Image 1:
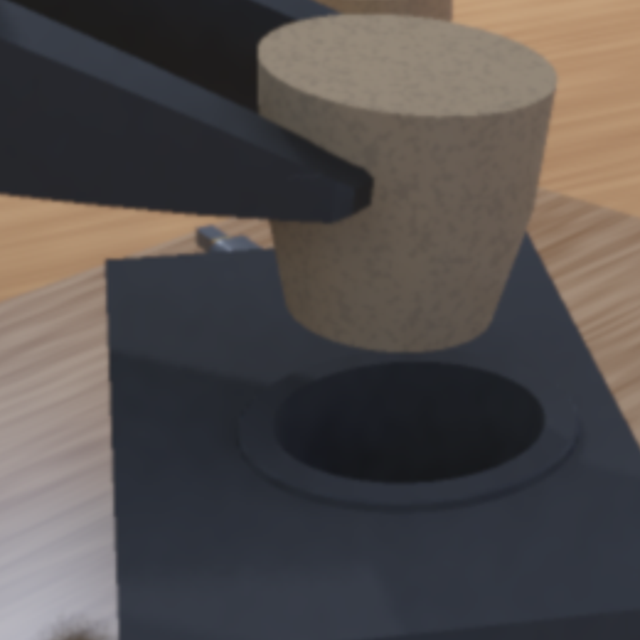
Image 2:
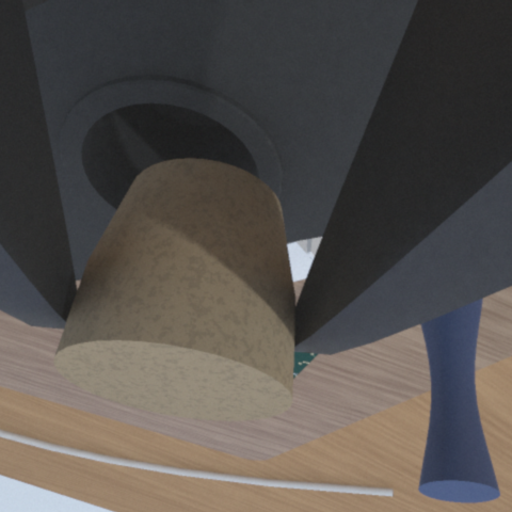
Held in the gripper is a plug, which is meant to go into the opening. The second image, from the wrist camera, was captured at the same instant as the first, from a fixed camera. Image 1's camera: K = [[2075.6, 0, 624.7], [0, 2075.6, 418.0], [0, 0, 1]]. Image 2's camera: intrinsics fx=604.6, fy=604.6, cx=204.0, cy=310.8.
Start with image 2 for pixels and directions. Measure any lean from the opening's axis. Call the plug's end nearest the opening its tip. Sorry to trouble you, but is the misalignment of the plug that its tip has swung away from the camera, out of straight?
No
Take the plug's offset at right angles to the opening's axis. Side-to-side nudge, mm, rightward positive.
-7.5 mm
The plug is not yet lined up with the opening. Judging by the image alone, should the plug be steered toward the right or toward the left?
Toward the left
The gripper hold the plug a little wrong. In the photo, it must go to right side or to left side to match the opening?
Left side
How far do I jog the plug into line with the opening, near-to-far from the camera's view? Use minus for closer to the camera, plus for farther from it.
+6.8 mm
